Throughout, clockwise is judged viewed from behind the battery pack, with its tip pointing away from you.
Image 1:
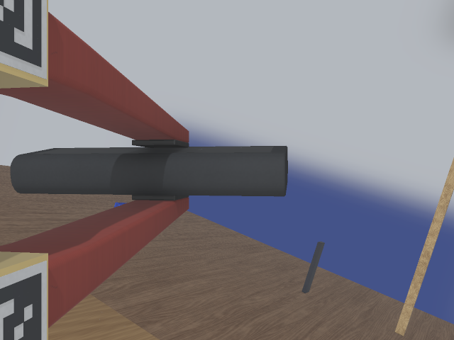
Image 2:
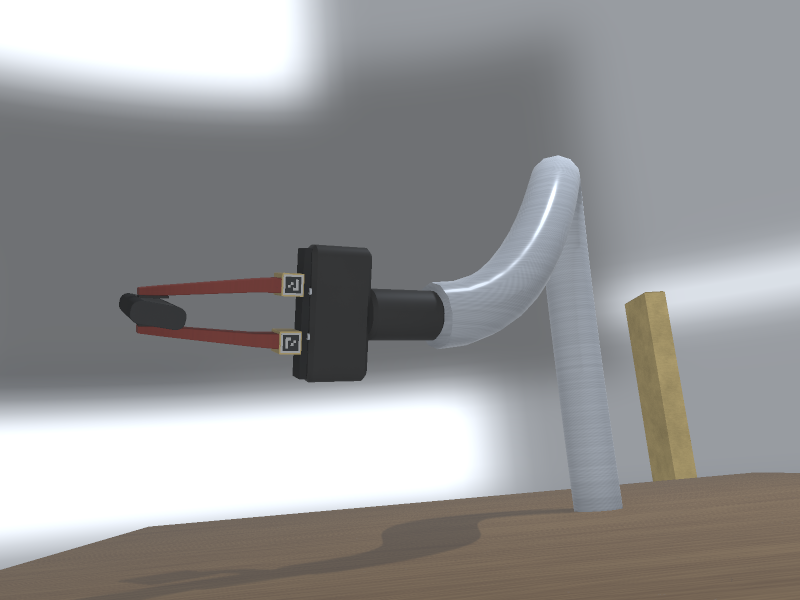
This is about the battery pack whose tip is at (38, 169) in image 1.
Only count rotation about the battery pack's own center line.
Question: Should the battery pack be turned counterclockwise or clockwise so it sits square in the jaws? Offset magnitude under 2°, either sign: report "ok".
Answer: clockwise

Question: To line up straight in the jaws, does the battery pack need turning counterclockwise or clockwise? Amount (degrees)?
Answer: 9° clockwise
